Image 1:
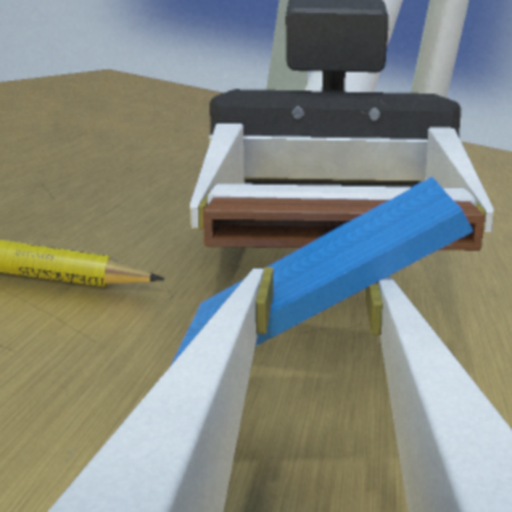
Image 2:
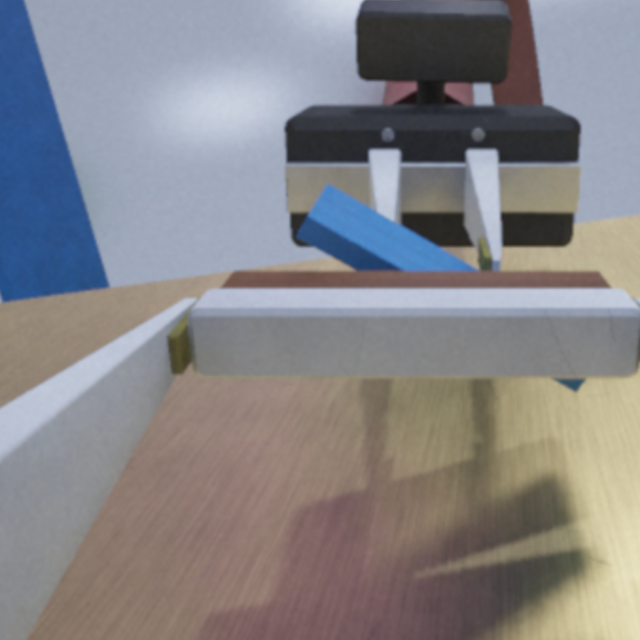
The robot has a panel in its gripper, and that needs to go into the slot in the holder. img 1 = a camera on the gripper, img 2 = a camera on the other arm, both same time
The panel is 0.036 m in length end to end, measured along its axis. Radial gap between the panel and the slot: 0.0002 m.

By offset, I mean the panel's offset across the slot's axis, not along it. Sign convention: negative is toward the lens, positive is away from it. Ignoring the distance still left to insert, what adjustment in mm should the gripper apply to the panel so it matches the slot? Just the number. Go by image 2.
-4.7
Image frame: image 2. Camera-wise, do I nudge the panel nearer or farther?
nearer
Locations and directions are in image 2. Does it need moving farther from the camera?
No.
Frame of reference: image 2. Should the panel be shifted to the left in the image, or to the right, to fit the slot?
It should be shifted to the left.
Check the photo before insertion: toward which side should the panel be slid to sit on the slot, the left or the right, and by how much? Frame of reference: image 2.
The left, 6.4 mm
